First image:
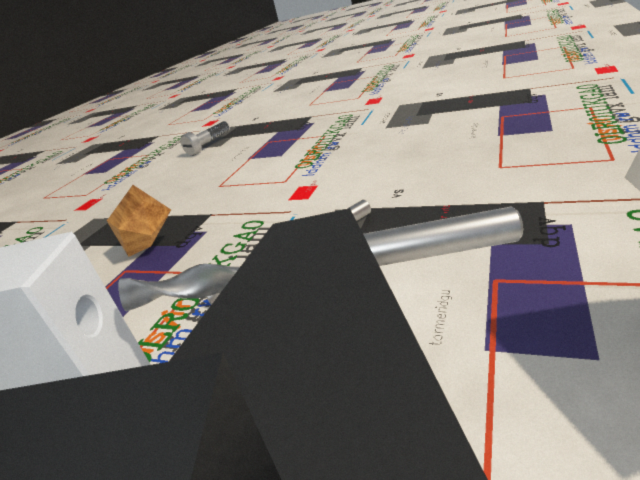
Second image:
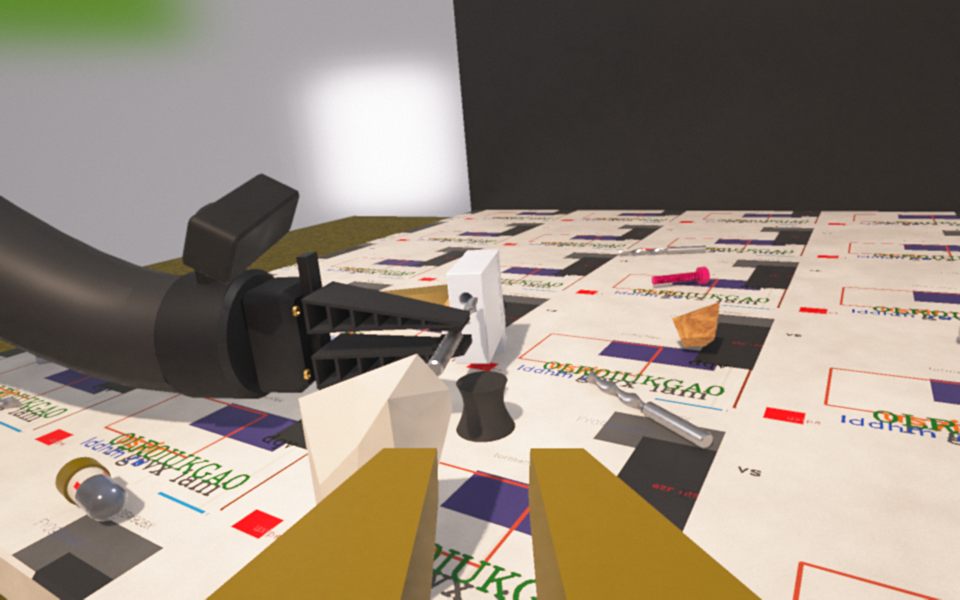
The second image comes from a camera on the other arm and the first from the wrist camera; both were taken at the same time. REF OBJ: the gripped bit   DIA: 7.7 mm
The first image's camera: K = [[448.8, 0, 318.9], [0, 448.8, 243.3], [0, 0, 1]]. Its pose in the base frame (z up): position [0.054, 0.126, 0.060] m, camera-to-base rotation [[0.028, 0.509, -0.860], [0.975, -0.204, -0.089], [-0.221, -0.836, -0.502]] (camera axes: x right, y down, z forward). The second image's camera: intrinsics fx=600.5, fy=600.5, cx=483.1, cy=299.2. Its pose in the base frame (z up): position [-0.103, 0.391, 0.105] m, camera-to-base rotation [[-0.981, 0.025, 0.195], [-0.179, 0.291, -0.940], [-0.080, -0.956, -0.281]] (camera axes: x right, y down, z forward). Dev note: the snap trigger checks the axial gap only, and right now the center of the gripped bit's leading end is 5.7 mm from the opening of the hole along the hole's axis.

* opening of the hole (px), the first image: (89, 315)
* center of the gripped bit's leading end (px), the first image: (123, 295)
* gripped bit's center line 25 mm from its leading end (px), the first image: (227, 276)
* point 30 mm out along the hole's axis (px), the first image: (219, 289)
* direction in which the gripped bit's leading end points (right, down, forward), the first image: [-0.98, 0.18, 0.08]
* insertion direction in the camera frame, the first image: [-0.97, 0.20, 0.09]
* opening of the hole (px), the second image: (466, 299)
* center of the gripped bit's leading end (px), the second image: (474, 302)
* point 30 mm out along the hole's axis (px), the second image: (454, 316)
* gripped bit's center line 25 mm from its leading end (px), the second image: (465, 317)
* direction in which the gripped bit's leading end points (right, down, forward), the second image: [0.18, -0.32, 0.93]
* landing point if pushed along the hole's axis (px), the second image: (476, 299)
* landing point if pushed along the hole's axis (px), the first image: (100, 299)
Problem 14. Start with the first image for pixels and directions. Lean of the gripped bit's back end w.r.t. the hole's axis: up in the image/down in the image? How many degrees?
1° down
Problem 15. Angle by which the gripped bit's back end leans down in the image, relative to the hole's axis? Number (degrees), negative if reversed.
1
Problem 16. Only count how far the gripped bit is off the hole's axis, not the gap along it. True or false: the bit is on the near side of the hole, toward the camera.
False
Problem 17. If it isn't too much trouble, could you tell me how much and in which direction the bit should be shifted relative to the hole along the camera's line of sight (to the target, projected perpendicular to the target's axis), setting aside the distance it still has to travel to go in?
5 mm toward the camera
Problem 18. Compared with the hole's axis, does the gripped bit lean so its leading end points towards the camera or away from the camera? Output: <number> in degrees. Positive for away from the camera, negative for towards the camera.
-1
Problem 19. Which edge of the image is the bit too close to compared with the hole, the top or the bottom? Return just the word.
top
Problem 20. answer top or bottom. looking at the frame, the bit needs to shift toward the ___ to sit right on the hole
bottom
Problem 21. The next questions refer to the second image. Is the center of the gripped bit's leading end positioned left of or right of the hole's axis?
right
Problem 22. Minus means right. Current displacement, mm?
-6 mm
